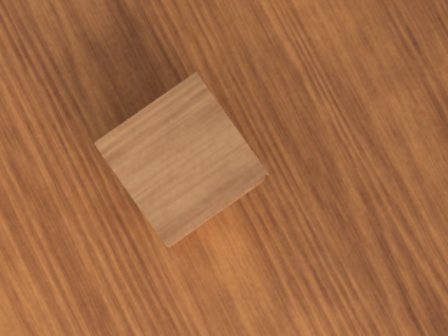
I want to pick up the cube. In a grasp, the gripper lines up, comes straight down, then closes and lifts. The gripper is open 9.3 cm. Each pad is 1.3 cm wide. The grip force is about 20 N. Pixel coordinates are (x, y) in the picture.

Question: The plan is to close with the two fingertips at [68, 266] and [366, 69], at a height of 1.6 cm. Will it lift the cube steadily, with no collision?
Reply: Yes.
